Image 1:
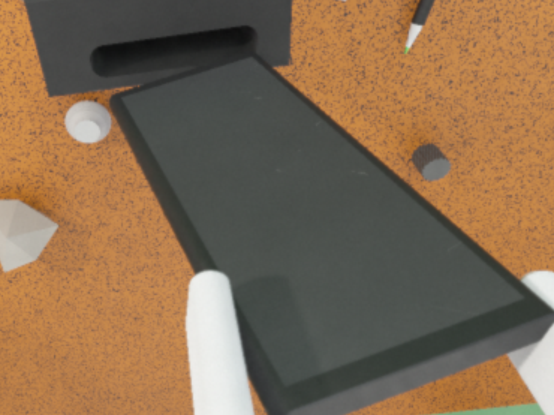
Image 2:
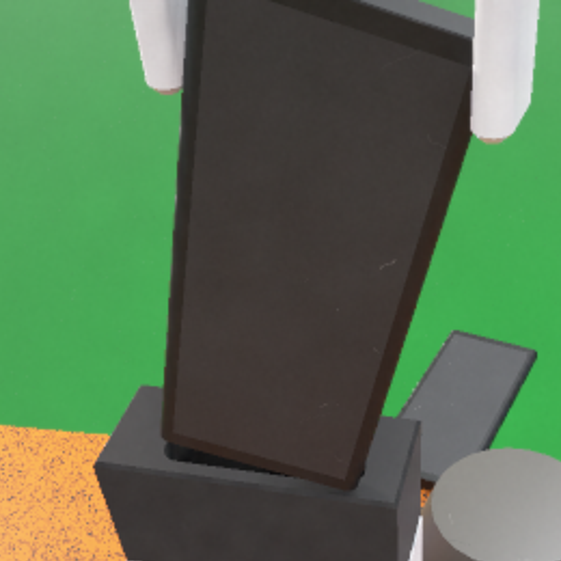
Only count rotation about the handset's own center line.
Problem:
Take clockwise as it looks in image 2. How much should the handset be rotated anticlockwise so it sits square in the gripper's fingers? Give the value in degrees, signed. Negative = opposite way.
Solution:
-11

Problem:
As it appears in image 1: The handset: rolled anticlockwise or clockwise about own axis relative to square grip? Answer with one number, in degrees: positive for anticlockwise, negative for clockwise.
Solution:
11

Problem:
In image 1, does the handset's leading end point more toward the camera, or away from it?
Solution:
Away

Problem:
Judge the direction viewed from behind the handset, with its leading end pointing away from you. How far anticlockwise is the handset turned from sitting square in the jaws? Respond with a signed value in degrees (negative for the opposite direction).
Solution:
11
